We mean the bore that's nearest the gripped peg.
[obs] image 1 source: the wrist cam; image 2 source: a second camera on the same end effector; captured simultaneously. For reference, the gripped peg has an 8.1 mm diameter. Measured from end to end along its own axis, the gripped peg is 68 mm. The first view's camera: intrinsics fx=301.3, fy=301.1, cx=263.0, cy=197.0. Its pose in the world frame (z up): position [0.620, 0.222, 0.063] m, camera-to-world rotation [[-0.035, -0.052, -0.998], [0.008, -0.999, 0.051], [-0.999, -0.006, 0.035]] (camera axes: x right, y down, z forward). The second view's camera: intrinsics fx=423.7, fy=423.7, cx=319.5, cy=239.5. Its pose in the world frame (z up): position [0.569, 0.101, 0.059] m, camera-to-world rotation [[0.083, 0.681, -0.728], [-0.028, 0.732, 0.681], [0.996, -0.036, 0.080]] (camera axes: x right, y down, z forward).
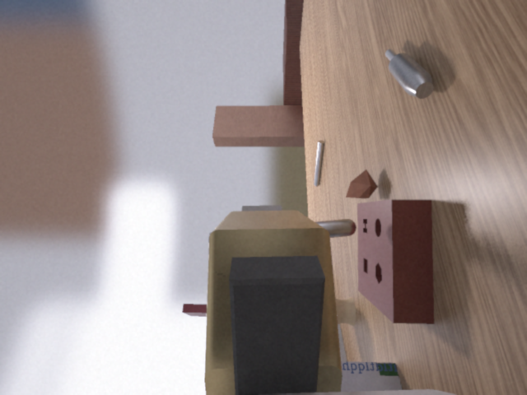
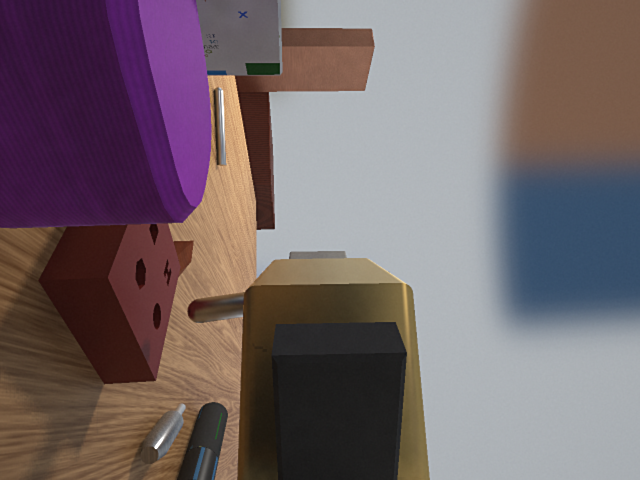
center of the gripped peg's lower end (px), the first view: [355, 226]
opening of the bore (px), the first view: [378, 227]
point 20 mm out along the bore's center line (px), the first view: [333, 227]
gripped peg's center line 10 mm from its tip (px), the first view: [334, 228]
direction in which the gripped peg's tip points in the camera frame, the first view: [0.99, -0.11, -0.06]
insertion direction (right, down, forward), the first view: [1.00, 0.01, -0.04]
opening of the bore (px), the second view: [157, 316]
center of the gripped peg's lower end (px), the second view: [188, 312]
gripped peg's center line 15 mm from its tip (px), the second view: [233, 305]
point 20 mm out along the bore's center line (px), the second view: [219, 313]
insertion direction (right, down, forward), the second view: [-1.00, 0.04, -0.08]
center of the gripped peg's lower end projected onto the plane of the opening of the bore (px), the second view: [158, 313]
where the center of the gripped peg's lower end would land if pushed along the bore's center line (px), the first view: [377, 226]
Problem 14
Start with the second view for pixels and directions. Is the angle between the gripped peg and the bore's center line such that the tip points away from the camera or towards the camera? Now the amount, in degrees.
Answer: away, 4°
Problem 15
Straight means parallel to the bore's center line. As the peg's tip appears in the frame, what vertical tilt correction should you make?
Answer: Tip tilted up
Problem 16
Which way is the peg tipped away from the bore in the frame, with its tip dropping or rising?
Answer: dropping
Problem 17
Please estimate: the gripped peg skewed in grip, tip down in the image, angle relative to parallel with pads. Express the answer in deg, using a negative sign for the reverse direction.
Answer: 7
